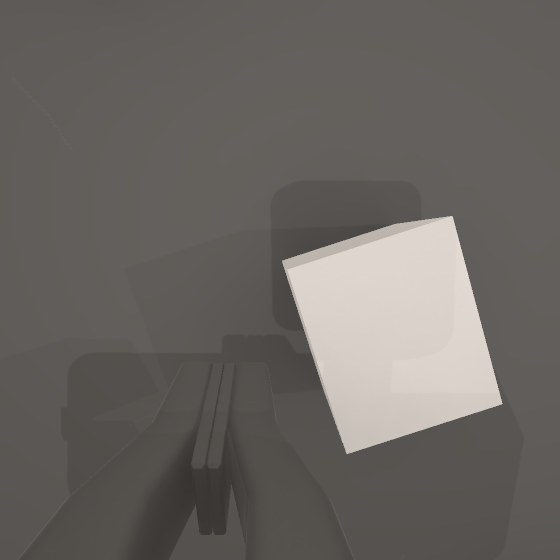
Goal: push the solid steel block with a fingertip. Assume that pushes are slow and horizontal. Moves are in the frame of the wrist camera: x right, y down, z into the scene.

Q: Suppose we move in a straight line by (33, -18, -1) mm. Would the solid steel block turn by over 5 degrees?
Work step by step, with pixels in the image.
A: The push goes from (226, 394) to (365, 319).
In the image, it goes mostly right.
The center of mass is at (374, 320). Projected to the push's height, it's at (387, 331).
The push's line passes above the center of mass.
Pushing right, above the center of mass, turns it clockwise.
Answer: Yes.

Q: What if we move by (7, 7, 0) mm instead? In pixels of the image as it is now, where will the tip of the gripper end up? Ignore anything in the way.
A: (257, 421)

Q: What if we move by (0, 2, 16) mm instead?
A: (234, 384)

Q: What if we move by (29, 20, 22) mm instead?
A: (334, 437)

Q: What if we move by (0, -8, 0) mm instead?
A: (226, 359)

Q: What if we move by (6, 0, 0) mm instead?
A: (250, 394)

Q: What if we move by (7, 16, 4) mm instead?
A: (256, 453)
